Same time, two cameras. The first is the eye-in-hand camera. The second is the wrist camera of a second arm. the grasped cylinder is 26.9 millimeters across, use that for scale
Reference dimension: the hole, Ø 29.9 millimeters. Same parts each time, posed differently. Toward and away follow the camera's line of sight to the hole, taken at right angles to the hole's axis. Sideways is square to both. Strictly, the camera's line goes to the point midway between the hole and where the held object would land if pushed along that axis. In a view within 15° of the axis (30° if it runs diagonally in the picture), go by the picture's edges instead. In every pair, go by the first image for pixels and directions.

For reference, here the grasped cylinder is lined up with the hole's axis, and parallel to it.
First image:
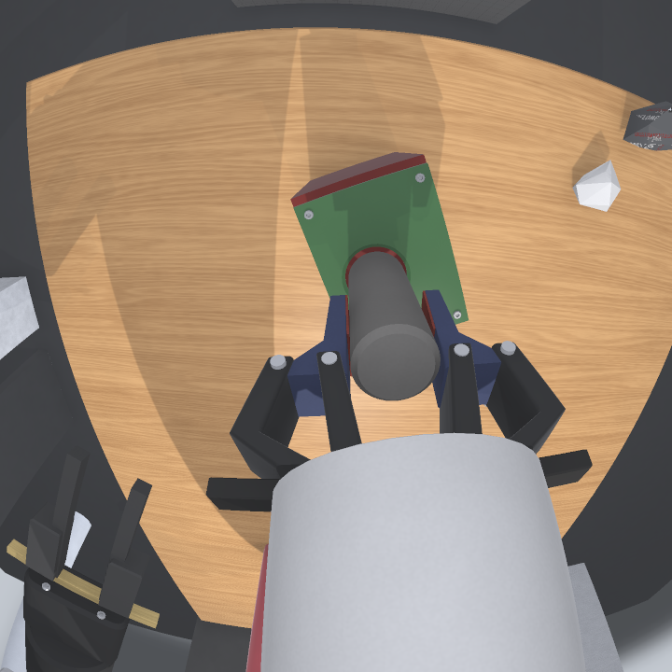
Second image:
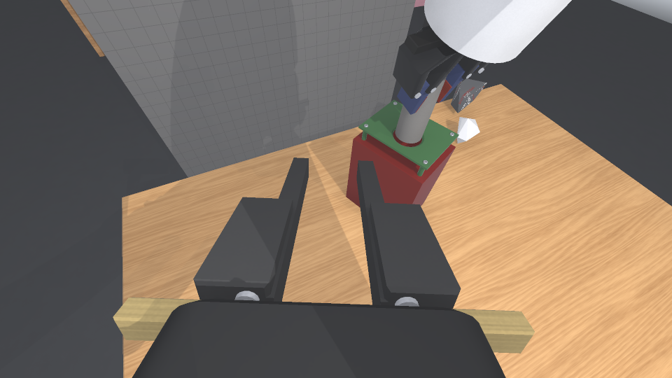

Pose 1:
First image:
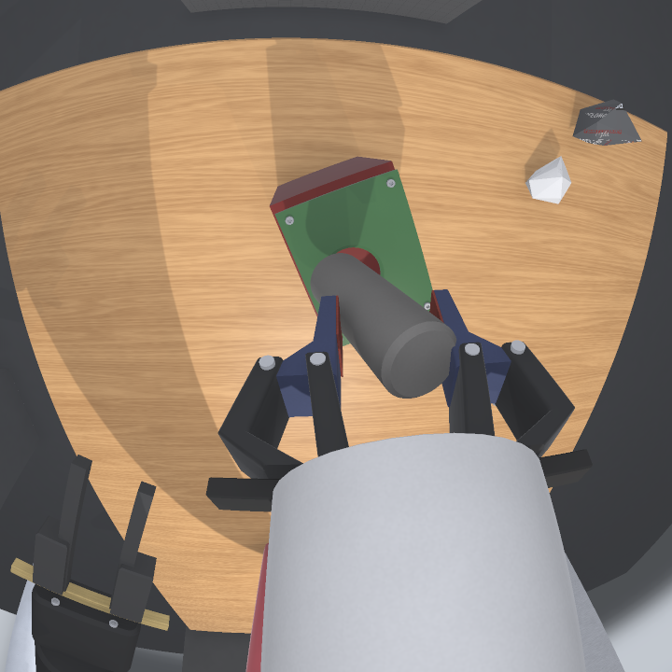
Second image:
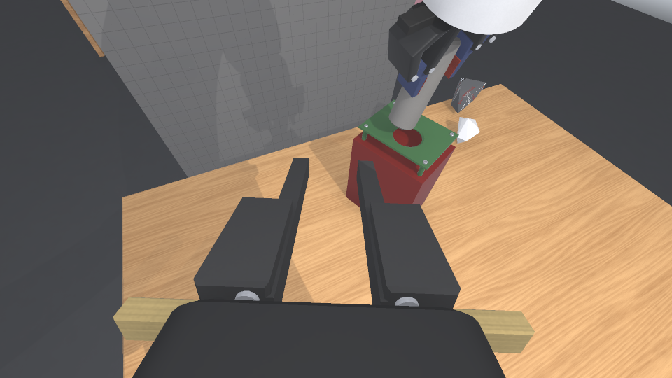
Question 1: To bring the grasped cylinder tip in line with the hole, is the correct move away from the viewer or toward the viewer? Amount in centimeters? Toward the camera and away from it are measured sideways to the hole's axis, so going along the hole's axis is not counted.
0.78 cm away
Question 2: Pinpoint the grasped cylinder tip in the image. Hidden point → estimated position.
[336, 279]
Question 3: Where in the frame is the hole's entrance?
[353, 275]
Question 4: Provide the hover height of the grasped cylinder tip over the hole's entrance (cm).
1.74

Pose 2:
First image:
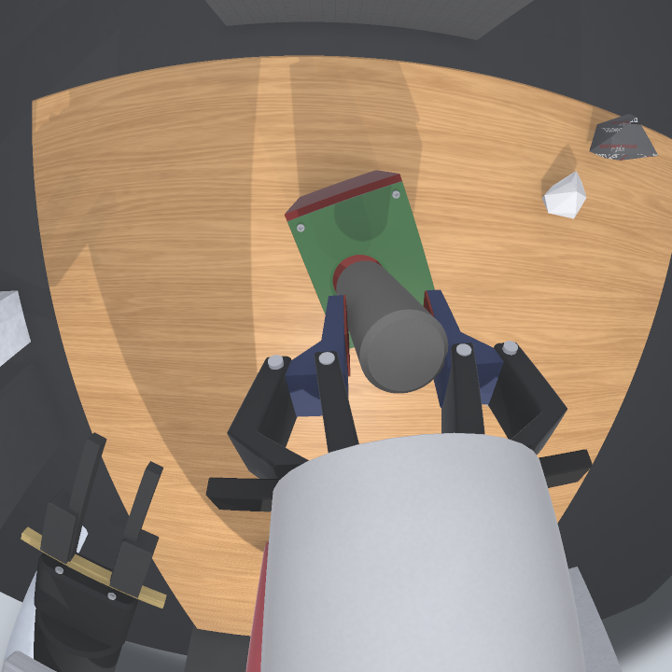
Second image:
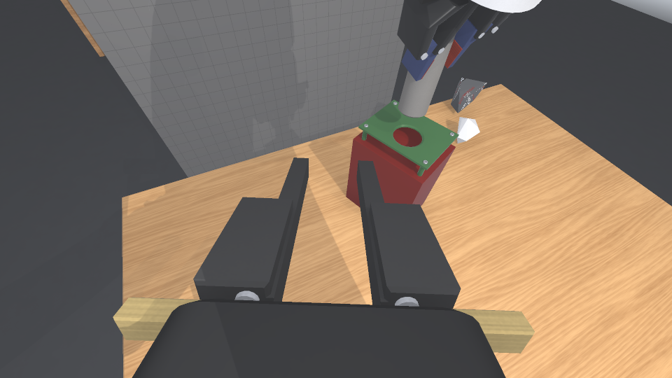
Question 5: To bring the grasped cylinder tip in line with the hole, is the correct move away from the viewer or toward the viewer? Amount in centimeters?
0.53 cm away
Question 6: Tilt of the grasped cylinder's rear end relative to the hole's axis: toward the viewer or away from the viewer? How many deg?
3 deg toward
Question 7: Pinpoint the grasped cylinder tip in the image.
[363, 287]
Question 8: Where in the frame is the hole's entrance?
[359, 281]
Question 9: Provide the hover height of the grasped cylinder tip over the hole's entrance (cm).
2.68

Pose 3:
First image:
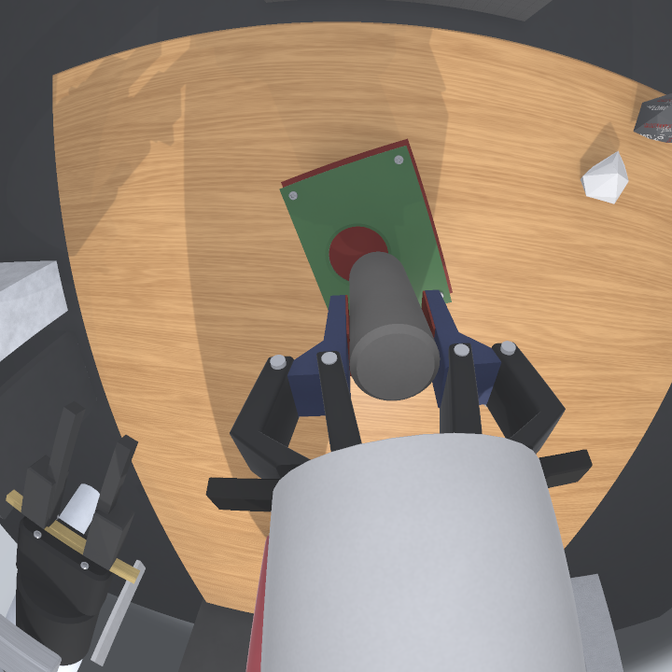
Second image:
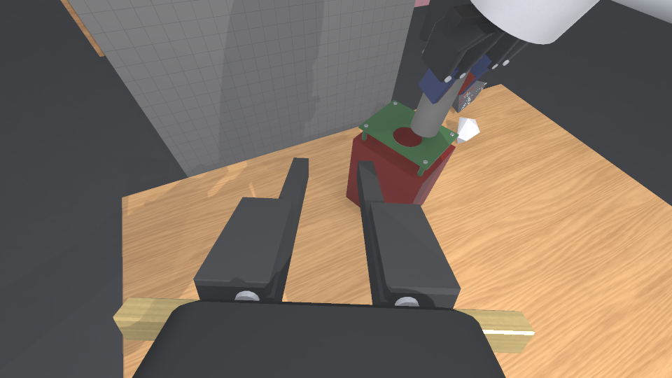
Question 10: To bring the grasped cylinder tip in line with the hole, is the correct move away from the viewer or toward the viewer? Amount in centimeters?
0.66 cm toward
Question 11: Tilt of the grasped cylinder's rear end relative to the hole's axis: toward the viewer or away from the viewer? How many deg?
1 deg toward
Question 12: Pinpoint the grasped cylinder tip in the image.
[377, 277]
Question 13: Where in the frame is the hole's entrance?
[358, 256]
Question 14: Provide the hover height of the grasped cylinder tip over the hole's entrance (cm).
0.98
